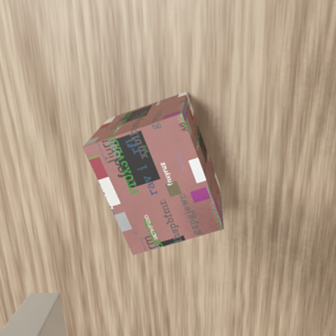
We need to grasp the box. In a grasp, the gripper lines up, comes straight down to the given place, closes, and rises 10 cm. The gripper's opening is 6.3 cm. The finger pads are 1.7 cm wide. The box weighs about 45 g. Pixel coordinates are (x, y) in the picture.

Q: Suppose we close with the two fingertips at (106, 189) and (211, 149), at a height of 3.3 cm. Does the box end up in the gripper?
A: Yes
